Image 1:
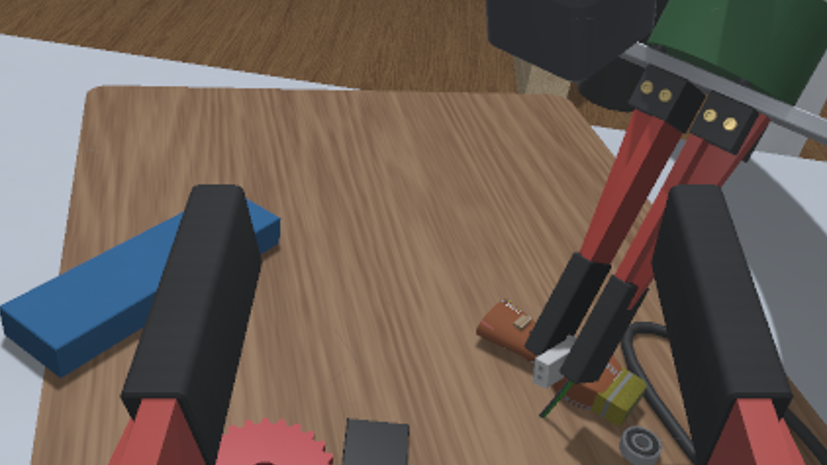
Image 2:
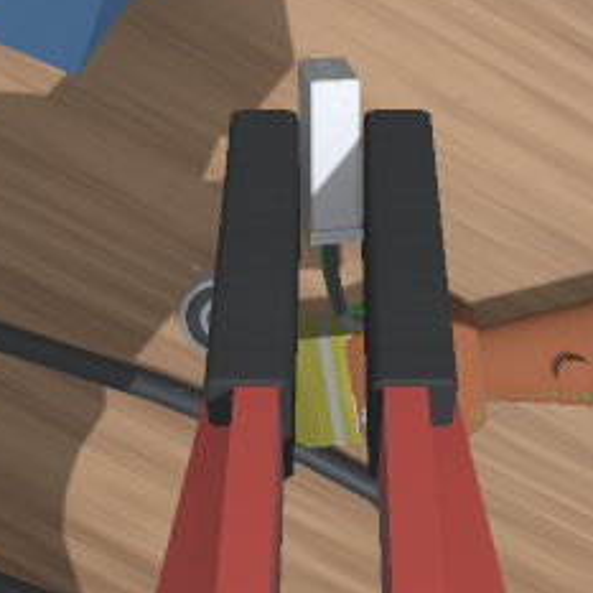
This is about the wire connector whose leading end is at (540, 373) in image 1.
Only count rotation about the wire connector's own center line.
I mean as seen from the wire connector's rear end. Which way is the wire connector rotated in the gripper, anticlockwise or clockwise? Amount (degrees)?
clockwise, 10°
